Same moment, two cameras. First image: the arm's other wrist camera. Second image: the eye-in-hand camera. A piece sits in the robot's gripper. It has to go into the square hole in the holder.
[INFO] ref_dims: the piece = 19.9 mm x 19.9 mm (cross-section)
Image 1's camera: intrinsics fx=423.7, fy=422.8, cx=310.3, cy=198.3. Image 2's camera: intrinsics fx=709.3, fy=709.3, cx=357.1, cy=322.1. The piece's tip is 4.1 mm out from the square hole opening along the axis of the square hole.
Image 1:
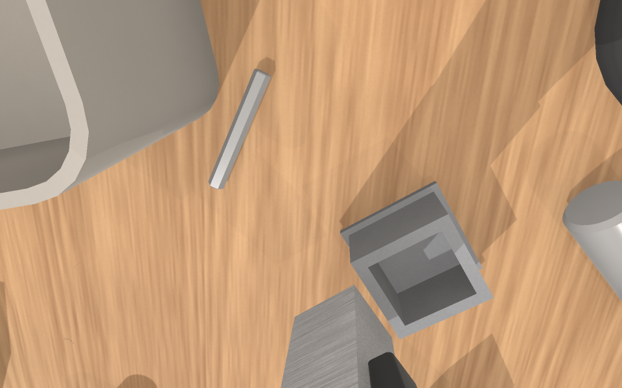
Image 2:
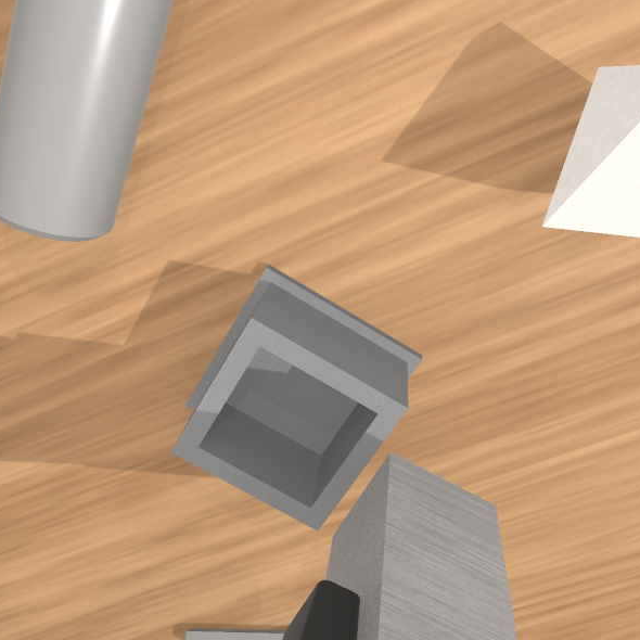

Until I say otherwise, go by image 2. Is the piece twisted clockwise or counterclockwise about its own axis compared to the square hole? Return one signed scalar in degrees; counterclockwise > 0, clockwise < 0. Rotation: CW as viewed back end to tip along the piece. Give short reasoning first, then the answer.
Across its tip, its midline runs from (365, 494) to (459, 540)
Matched to the square hole, that would run from (366, 492) to (457, 542)
So it's rolled about 3° counterclockwise
So: 3
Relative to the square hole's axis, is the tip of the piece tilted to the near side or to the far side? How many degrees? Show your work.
If it were straight, the piece would be seen about 37° from end-on
It's seen about 39° from end-on
Its back end leans 39 - 37 = 2° to the far side, so its tip points to the near side
So: Near side, 2°
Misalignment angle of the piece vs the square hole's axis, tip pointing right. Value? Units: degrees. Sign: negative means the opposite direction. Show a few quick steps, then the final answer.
Tip at (412, 517)
20 mm back along its center line: (411, 607)
If it were straight, that would be at (414, 604)
The difference has a component of 2.4 px left
At about 7.01 px/mm, that's 2.4 / 7.01 = 0.3 mm
Its back end leans asin(0.3 / 20) = 1° that way, so its tip points right
So: 1
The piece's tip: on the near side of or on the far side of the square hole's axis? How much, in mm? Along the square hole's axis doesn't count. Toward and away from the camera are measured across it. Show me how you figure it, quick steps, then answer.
Image 2: tip at (412, 517), square hole at (286, 430)
Image 1: tip at (343, 325), square hole at (422, 280)
Let g be the gap along the axis, d the offset away from image 2's camera, and s the offset to the right in image 2
s ≈ 22.9 mm
In image 2 it looks 8.1 mm out along the axis: 0.52 g + 0.84 d - 0.15 s = 8.1
In image 1 it looks 5.5 mm out along the axis: 0.54 g - 0.69 d + 0.48 s = 5.5
Solving: g = 4.1 mm, d = 11.2 mm
So: Far side, 11.2 mm
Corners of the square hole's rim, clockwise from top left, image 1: (367, 267), (441, 230), (476, 293), (404, 325)
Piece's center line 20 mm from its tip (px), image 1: (342, 374)
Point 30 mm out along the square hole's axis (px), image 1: (448, 353)
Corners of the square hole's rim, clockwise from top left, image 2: (260, 346), (378, 413), (310, 508), (198, 447)
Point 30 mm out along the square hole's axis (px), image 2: (251, 547)
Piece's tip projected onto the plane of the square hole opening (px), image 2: (412, 503)
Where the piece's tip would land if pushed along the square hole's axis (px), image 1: (342, 316)
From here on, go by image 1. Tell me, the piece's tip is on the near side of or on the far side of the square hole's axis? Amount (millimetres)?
Far side, 8.3 mm
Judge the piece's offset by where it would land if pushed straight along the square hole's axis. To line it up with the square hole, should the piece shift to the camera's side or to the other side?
the camera's side
